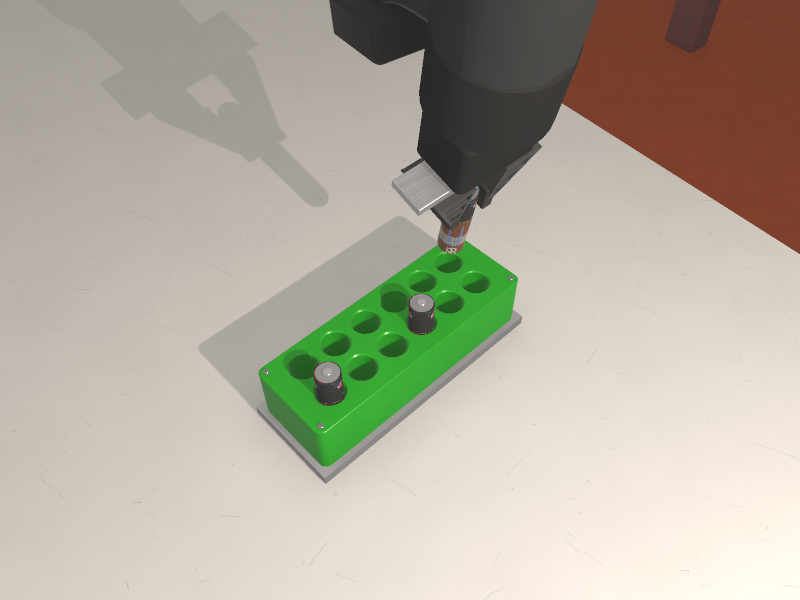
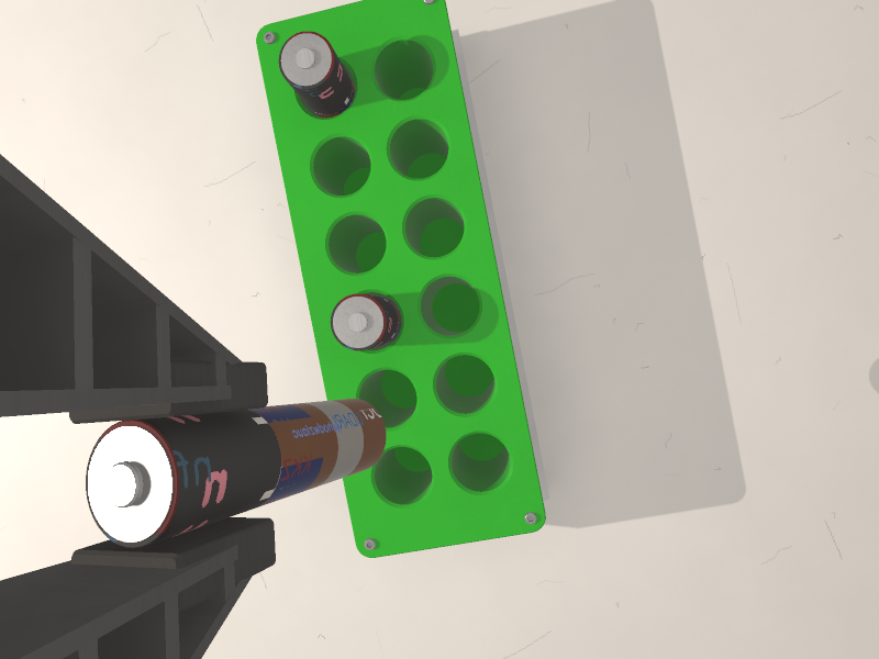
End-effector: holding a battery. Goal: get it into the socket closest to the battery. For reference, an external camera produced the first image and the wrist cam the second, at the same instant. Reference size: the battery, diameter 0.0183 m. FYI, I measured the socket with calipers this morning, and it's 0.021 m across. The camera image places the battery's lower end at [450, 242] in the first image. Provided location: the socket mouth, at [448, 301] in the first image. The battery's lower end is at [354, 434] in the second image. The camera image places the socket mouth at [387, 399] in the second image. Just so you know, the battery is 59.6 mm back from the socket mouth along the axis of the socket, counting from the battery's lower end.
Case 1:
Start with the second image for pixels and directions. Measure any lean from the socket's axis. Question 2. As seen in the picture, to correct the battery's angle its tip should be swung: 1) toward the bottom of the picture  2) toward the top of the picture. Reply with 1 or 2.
2

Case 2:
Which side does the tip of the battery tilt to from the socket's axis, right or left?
Right

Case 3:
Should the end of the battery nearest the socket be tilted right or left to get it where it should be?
left
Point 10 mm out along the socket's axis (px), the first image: [449, 292]
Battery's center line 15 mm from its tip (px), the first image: [453, 231]
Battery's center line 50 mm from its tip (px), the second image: [206, 466]
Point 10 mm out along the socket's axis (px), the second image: [382, 403]
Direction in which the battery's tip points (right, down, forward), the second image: [0.36, 0.07, 0.93]
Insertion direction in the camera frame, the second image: [0.09, -0.03, 1.00]
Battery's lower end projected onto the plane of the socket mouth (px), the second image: [393, 399]
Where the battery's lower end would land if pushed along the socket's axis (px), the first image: [447, 299]

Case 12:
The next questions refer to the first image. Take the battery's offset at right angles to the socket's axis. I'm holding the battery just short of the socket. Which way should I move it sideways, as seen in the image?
Right.
